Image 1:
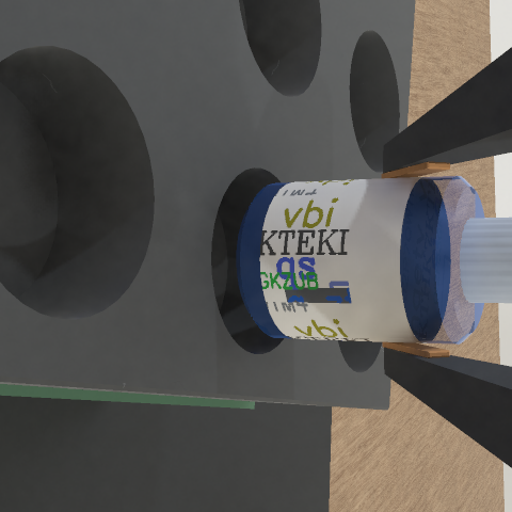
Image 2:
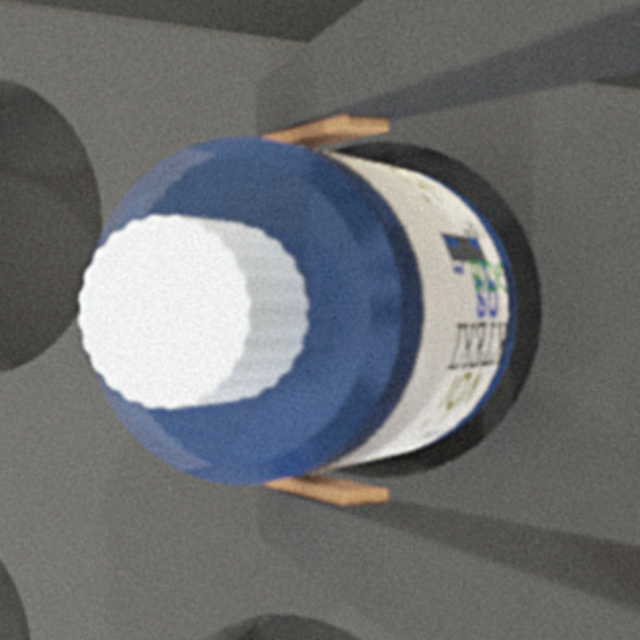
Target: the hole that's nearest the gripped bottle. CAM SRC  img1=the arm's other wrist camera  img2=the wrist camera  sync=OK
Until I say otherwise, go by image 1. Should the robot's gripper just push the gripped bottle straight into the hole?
Yes. It's lined up and straight, so slide it straight in.
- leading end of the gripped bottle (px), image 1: (271,261)
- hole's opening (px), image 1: (262,261)
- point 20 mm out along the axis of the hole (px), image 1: (353,261)
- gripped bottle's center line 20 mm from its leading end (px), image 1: (364,260)
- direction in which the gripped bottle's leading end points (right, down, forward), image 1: [-0.93, -0.02, 0.35]
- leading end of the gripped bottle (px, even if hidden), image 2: (386,311)
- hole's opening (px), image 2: (377,311)
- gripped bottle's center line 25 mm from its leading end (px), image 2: (297,312)
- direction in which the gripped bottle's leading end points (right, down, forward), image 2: [0.41, -0.07, 0.91]
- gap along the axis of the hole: 3 mm
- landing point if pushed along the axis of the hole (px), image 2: (396,311)
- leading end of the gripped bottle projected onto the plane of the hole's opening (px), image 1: (256,261)
